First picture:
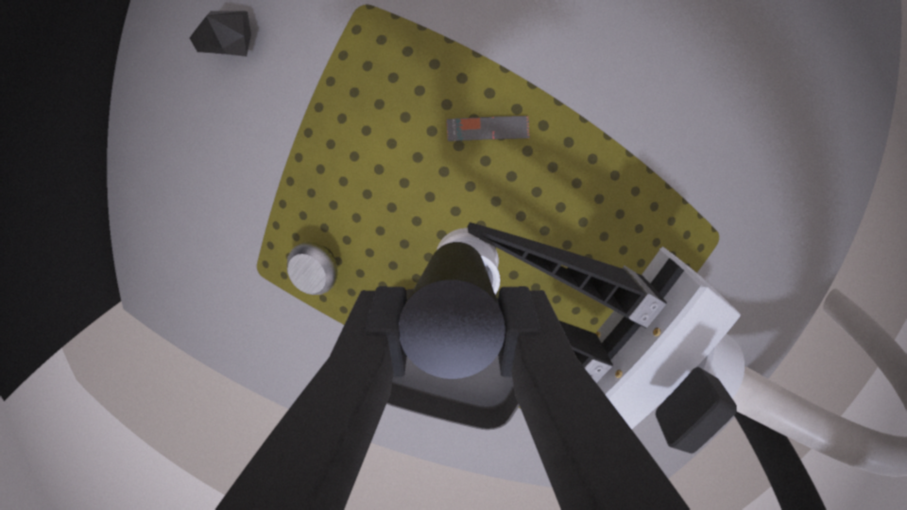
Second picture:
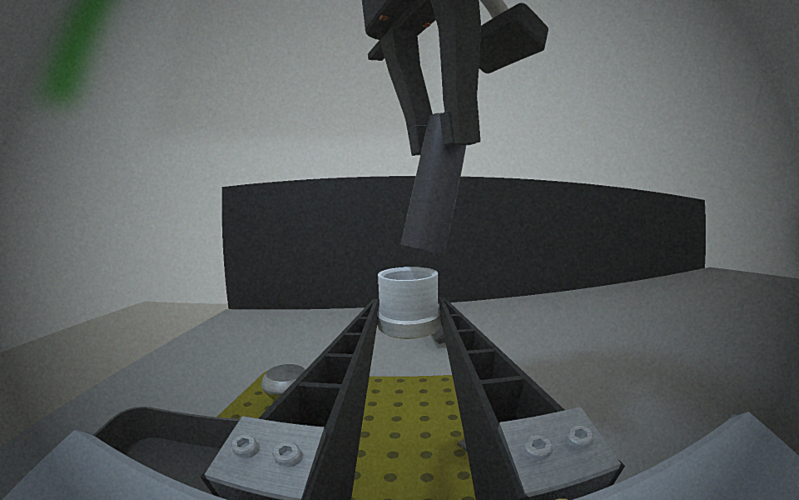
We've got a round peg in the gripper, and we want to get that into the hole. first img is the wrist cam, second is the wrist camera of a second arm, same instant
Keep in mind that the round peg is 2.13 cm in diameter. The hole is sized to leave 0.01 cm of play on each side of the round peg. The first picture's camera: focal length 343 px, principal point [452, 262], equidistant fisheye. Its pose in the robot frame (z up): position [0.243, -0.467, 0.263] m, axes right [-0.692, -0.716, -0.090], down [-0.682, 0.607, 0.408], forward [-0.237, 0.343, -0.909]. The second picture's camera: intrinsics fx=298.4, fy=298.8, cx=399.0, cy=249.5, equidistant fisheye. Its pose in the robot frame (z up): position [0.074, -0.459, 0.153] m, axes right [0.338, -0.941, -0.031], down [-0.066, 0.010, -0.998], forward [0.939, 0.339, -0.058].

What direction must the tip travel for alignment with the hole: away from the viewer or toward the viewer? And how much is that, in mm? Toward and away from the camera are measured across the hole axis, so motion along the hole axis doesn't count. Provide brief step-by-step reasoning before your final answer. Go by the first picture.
The first picture: tip at [456, 269], hole at [468, 281]
The second picture: tip at [422, 249], hole at [407, 273]
Let g be the gap along the axis, d the offset away from the first picture's camera, and s the offset to the right in the first picture
s ≈ -4.4 mm
In the first picture it looks -5.1 mm out along the axis: 0.5 g + 0.86 d + 0.03 s = -5.1
In the second picture it looks 10.9 mm out along the axis: 0.97 g - 0.12 d - 0.2 s = 10.9
Solving: g = 9.0 mm, d = -11.0 mm
Answer: away, 11.0 mm
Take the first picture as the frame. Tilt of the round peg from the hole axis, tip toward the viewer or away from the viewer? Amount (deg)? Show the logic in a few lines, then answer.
If it were straight, the round peg would be seen about 28° from end-on
It's seen about 11° from end-on
Its tail end leans 28 - 11 = 17° toward the viewer, so its tip points away from the viewer
Answer: away, 17 deg
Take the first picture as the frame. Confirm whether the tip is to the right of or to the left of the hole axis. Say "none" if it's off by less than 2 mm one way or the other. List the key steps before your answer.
Tip at [456, 269], hole at [468, 281]
Gap along the axis ≈ 9.0 mm
Pushed straight in, it lands at [456, 258]
Its miss has a component of 10.7 px to the left
Scale that way ≈ 2.42 px/mm
Offset = 10.7 / 2.42 = 4.4 mm
Answer: left
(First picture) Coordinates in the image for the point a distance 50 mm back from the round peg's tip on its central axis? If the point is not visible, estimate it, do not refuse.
[453, 308]
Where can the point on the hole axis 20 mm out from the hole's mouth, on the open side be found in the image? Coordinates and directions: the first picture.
[470, 308]
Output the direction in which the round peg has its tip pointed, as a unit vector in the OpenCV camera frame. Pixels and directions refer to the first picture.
[0.03, -0.17, 0.98]
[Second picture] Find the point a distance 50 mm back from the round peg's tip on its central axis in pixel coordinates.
[443, 150]
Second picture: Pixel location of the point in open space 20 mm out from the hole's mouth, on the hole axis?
[406, 228]
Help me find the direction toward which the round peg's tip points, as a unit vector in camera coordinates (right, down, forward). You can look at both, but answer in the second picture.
[-0.22, 0.98, 0.00]
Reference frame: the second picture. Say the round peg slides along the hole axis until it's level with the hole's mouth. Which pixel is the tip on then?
[422, 268]
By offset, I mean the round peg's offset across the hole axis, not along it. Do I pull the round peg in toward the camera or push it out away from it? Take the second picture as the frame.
Pull it in toward the camera, 9.6 mm.
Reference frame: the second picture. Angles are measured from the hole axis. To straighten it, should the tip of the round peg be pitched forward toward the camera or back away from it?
The tip should be pitched back away from the camera.
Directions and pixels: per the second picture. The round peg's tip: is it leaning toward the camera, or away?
toward
